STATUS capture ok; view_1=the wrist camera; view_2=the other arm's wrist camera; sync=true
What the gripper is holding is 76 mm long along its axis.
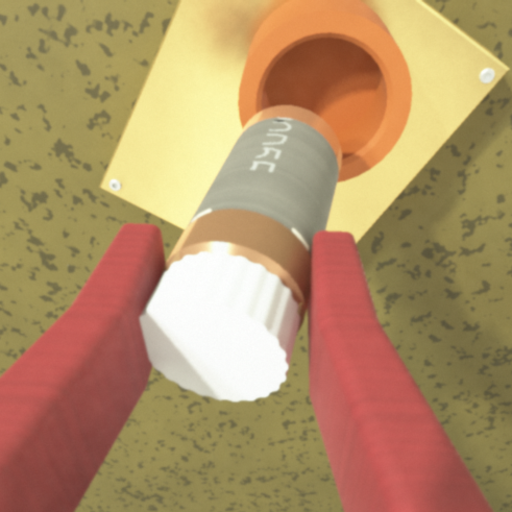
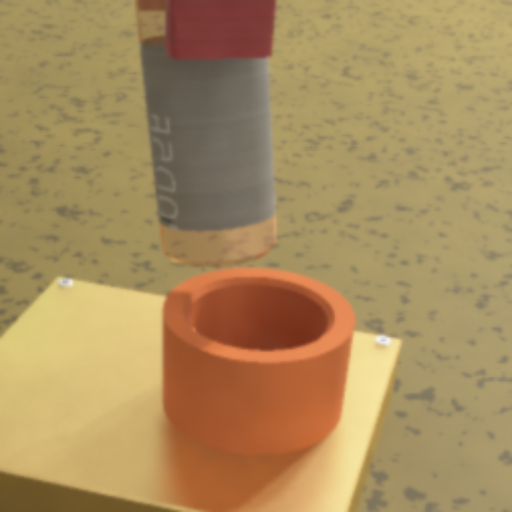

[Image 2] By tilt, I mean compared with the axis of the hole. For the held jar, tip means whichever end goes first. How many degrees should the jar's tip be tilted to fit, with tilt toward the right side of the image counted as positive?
-7.1°

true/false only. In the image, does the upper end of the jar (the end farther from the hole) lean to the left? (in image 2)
true

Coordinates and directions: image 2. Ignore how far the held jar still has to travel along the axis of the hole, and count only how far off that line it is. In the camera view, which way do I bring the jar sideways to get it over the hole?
To the right

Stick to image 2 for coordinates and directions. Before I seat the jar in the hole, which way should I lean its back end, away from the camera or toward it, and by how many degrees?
Toward the camera, by 8.7 degrees.

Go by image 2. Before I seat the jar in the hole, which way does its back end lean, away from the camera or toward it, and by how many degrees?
Away from the camera, by 8.7 degrees.

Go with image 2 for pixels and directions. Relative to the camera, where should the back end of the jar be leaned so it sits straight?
Toward the camera

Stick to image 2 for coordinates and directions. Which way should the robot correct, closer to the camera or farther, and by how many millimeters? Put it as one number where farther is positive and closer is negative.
-6.7 mm

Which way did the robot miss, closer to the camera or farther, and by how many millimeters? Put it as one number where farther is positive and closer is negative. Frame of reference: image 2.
+6.7 mm

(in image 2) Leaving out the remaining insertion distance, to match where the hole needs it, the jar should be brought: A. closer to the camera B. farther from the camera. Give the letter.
A
